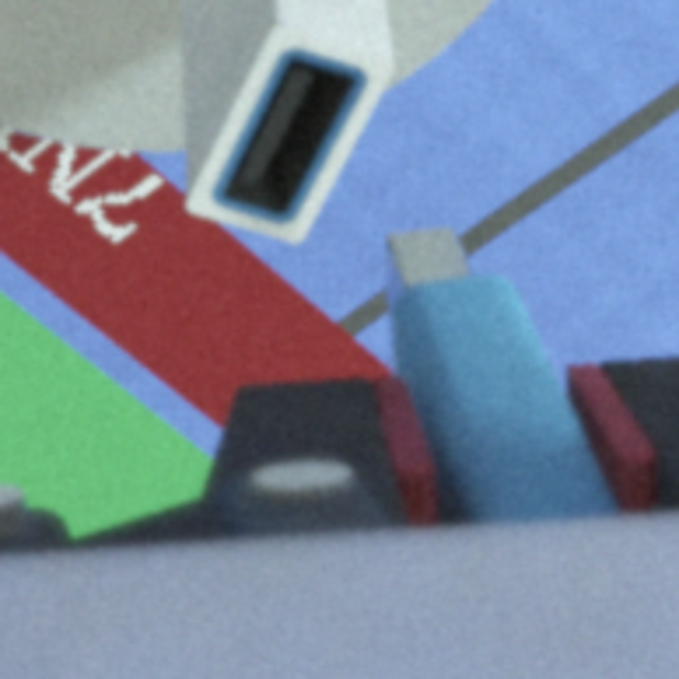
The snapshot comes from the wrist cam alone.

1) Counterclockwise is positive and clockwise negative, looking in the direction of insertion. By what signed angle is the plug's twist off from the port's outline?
+25.6°

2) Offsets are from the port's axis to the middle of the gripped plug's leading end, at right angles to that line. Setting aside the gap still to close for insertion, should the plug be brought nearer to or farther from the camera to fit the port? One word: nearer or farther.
nearer

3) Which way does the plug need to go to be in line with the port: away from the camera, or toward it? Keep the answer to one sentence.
It needs to go toward the camera.

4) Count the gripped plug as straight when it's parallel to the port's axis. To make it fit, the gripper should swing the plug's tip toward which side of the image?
Right

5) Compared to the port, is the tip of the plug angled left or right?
Left.

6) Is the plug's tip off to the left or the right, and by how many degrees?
The left, 6.0°

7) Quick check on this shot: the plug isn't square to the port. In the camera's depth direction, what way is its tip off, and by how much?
Away from the camera, 10.7°

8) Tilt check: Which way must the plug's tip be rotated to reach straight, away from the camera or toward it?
The tip must be rotated 10.7° toward the camera.

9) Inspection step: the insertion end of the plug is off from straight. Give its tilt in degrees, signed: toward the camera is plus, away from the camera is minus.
-10.7°

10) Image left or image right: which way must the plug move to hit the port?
Image left

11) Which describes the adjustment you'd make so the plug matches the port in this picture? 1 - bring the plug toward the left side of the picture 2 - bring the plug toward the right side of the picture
1

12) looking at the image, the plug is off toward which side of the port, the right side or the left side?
the right side
